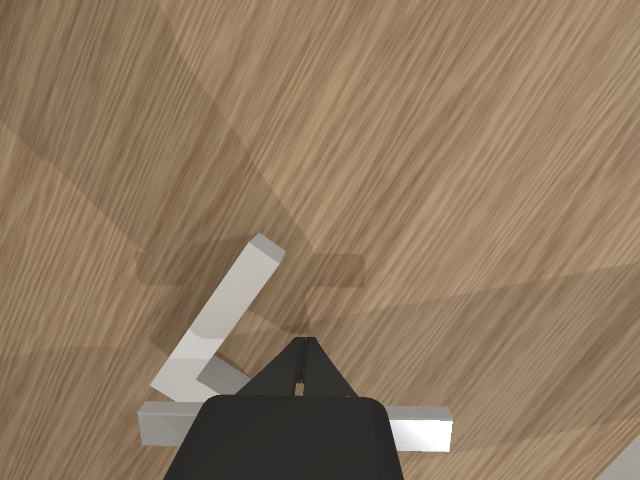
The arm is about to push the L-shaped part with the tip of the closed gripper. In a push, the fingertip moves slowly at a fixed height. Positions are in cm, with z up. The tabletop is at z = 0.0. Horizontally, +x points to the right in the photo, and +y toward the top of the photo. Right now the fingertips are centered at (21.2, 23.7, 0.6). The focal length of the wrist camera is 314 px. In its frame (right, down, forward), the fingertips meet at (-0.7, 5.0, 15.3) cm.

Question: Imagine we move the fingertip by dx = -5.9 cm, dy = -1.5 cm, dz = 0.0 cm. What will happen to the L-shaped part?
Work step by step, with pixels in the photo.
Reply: The push goes from (305, 341) to (187, 368).
In the photo, it goes mostly left.
The center of mass is at (219, 335). Projected to the push's height, it's at (222, 331).
The push's line passes below the center of mass.
Pushing left, below the center of mass, turns it clockwise.
Answer: It slides, and turns clockwise by about 25° (seen from above).
